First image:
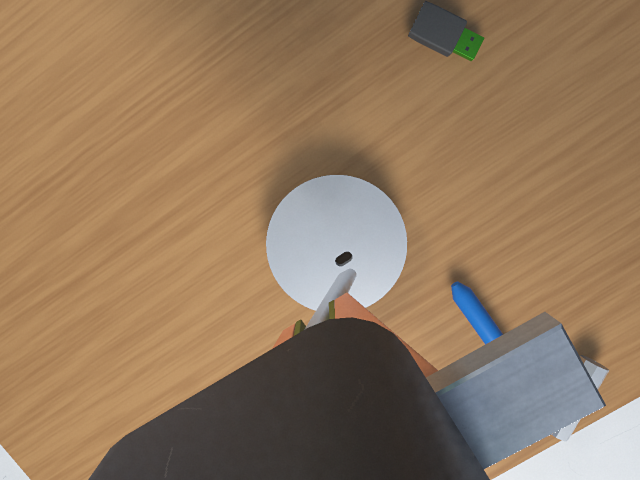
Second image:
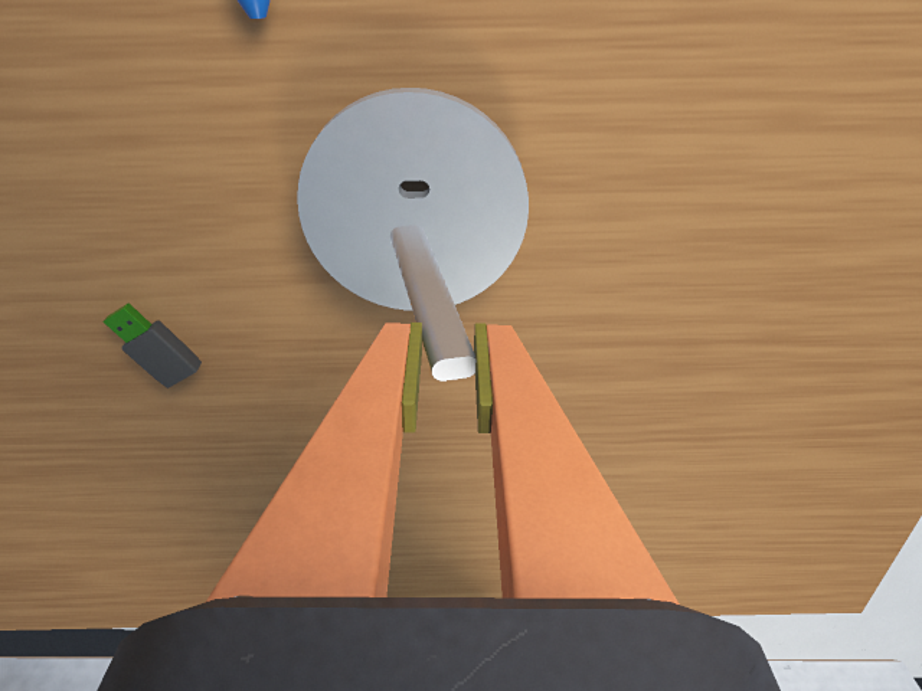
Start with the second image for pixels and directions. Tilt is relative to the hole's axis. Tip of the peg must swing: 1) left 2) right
2
